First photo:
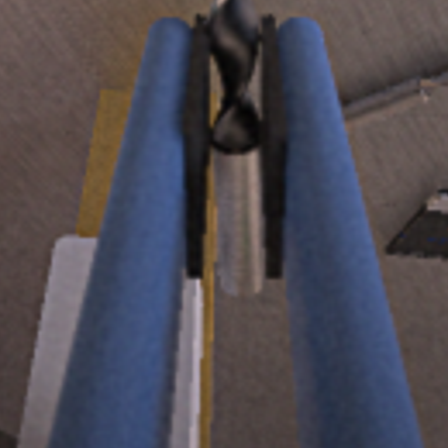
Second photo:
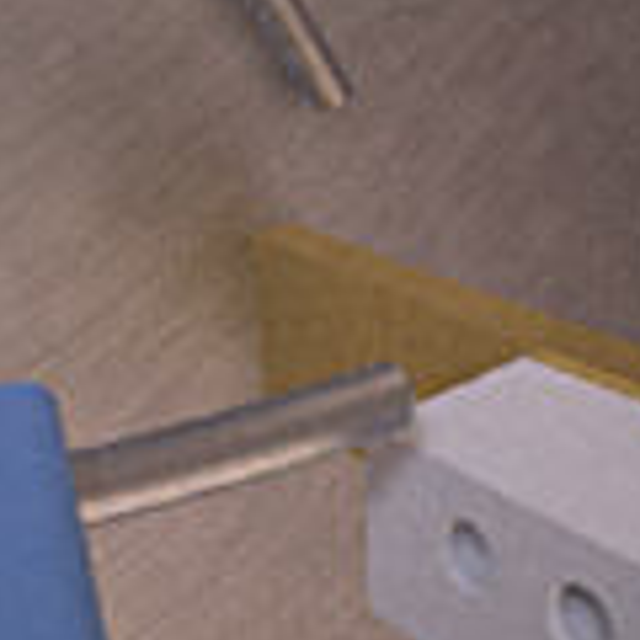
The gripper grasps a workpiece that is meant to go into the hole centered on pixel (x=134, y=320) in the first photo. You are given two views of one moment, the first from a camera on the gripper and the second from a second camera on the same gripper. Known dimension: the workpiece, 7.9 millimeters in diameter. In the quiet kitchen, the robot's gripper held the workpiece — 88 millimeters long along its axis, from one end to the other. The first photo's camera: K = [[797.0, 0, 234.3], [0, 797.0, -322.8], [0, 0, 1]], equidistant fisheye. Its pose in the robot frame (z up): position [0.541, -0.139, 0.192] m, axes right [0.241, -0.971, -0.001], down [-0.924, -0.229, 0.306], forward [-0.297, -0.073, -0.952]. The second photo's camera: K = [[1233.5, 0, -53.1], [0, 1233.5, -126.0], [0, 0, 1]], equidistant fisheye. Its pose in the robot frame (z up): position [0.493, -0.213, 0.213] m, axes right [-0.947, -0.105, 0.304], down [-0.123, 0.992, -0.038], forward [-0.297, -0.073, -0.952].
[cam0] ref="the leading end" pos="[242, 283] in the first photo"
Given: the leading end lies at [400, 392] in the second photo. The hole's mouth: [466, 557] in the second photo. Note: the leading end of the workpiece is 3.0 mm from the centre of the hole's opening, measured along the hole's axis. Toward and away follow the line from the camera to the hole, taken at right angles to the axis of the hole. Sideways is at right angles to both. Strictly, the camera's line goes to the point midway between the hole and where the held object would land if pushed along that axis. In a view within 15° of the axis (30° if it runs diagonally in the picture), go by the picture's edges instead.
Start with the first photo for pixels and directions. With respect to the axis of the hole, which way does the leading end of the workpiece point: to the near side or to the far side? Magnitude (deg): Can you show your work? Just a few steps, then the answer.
Leading end at [242, 283]
50 mm back along its center line: [233, 84]
If it were straight, that would be at [239, 116]
The difference has a component of 34.5 px to the far side
At about 5.08 px/mm, that's 34.5 / 5.08 = 6.8 mm
Its back end leans asin(6.8 / 50) = 8° that way, so its leading end points to the near side
=> 8° to the near side
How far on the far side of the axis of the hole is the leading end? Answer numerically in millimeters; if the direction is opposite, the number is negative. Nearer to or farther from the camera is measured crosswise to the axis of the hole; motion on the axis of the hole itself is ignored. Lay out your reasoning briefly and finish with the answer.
The first photo: leading end at [242, 283], hole at [134, 320]
The second photo: leading end at [400, 392], hole at [466, 557]
Let g be the gap along the axis, d the offset away from the first photo's camera, and s the offset to the right in the first photo
s ≈ 19.8 mm
In the first photo it looks 2.9 mm out along the axis: 0.45 g + 0.88 d - 0.13 s = 2.9
In the second photo it looks -1.3 mm out along the axis: 0.85 g + 0.44 d - 0.29 s = -1.3
Solving: g = 2.7 mm, d = 4.8 mm
=> 4.8
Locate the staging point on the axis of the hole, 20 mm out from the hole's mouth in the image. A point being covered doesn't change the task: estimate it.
[122, 270]
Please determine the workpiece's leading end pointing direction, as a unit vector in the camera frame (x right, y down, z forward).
[0.03, 0.98, 0.17]
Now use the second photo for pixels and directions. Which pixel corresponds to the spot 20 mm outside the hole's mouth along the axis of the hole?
[310, 631]
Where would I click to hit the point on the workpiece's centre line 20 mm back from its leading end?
[225, 449]
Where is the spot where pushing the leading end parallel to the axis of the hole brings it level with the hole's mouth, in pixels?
[423, 383]
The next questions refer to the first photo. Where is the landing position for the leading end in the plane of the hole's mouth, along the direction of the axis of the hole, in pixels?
[242, 290]
